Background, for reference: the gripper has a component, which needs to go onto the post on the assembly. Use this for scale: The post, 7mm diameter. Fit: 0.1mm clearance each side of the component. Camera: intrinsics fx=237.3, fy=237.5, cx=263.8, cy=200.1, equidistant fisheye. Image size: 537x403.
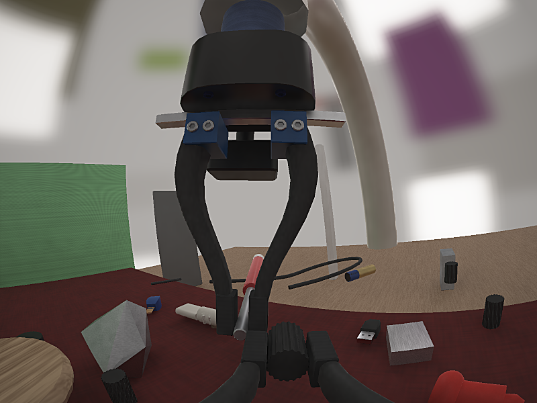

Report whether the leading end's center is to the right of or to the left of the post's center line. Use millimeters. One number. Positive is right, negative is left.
21.3
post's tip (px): (240, 335)
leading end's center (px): (285, 336)
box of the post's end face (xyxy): [233, 330, 246, 340]
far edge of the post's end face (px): (239, 340)
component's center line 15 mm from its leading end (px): (287, 354)
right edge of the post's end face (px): (246, 335)
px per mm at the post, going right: 2.1
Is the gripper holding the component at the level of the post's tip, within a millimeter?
yes
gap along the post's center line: 0.2 mm
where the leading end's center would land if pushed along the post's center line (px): (285, 336)
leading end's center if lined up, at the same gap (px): (240, 335)
